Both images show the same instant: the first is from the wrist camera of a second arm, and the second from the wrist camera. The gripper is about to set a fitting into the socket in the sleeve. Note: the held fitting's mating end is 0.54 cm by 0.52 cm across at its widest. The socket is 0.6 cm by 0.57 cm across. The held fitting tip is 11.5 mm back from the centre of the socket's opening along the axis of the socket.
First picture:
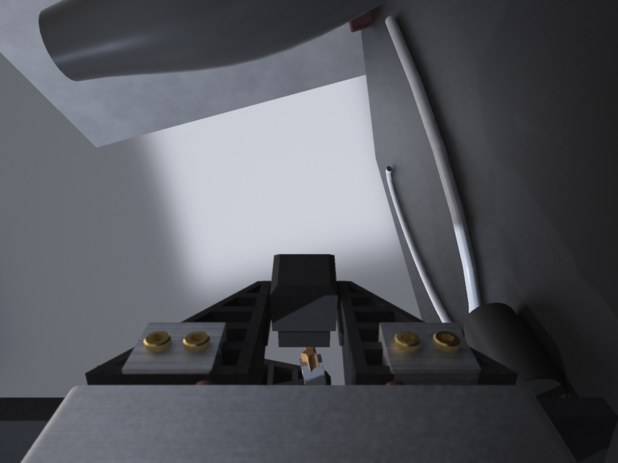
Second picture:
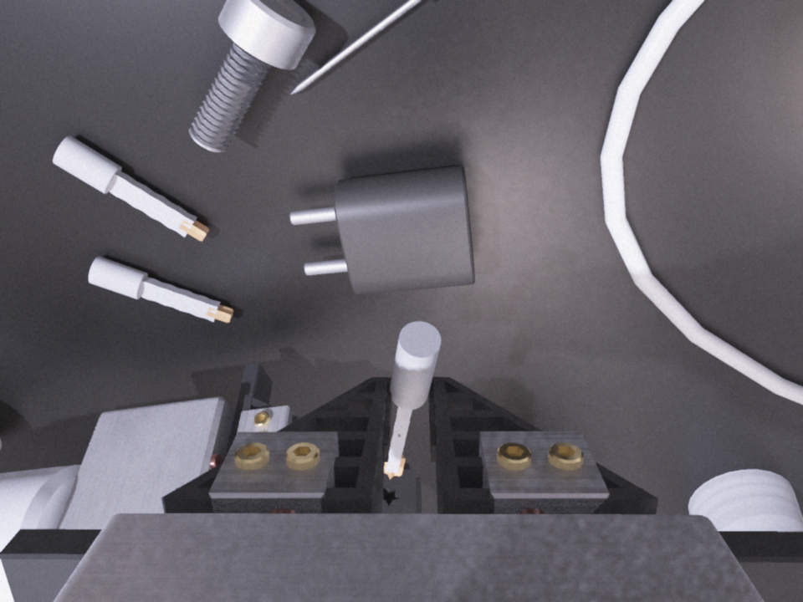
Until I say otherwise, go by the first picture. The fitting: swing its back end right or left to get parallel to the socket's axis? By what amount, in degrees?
6.5° left
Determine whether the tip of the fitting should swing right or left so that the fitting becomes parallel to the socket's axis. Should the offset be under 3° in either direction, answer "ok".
Right
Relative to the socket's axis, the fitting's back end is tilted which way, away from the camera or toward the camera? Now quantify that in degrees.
8.6° away
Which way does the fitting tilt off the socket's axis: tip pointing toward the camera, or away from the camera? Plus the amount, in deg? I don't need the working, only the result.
8.6° toward
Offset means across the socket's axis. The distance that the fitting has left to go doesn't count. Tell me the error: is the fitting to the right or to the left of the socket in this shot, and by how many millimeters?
To the right, 1.4 millimeters
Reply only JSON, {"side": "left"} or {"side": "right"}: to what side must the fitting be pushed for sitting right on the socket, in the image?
{"side": "left"}
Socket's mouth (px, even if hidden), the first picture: (304,328)
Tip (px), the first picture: (308,351)
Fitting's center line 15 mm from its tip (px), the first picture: (313,375)
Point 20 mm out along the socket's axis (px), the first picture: (304,371)
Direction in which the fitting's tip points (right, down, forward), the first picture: [-0.11, -0.73, -0.68]
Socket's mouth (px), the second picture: (389,495)
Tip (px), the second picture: (391,471)
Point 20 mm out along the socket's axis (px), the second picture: (386,461)
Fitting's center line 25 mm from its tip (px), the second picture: (404,413)
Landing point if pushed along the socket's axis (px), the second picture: (393,490)
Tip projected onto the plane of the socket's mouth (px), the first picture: (308,326)
